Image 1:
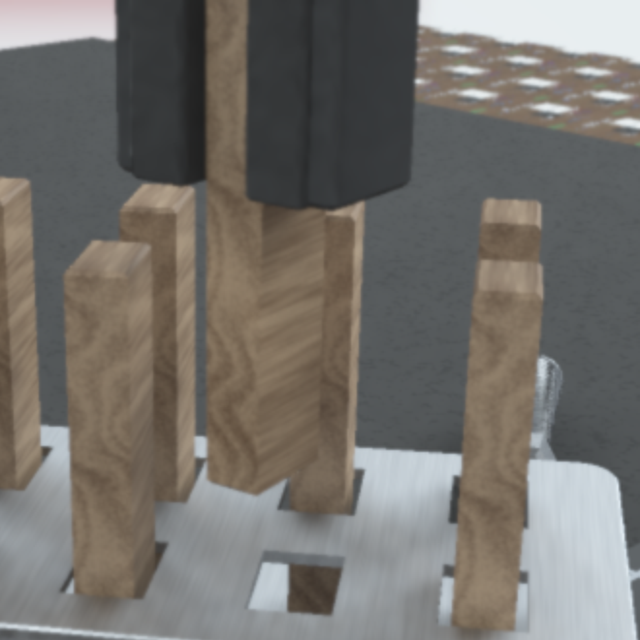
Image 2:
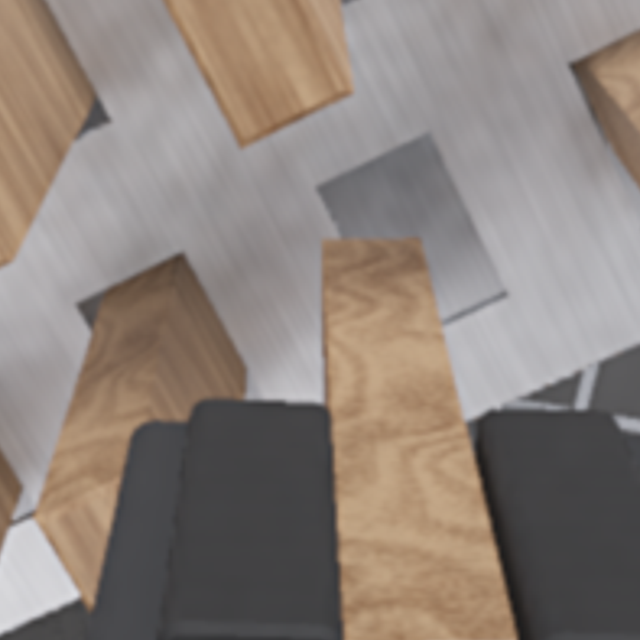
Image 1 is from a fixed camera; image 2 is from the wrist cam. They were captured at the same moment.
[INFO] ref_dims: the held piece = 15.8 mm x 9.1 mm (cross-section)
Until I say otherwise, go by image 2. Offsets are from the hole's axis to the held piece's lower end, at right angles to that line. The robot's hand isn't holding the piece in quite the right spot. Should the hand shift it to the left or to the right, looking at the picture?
It should shift it to the right.
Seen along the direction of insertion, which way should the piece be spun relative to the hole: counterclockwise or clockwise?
It should be spun counterclockwise.
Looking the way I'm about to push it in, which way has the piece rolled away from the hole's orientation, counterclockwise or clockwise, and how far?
Clockwise, 26.0°.
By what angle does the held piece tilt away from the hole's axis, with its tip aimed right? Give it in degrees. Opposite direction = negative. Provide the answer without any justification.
0.0
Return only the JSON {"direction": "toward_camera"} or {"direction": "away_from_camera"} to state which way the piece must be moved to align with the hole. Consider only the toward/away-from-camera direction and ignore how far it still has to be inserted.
{"direction": "toward_camera"}
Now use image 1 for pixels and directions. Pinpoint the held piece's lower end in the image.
(262, 473)
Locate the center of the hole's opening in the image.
(296, 581)
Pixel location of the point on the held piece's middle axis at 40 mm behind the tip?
(267, 207)
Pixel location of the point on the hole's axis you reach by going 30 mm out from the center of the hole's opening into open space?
(301, 395)
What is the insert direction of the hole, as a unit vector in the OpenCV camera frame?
[0.00, 0.92, 0.40]
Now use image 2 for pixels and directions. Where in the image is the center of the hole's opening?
(413, 242)
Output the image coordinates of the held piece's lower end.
(370, 316)
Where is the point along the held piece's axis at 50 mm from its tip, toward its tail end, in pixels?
(402, 568)
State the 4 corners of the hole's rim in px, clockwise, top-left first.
(314, 186), (429, 131), (509, 296), (397, 348)
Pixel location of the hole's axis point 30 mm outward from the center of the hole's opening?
(435, 344)
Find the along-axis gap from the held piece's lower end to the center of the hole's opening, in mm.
17 mm
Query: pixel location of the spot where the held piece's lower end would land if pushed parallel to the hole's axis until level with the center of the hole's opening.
(363, 261)
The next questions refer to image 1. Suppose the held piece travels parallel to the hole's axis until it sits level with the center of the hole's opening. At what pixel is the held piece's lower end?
(261, 577)
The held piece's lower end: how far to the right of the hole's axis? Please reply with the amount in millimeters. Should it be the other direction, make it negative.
-5
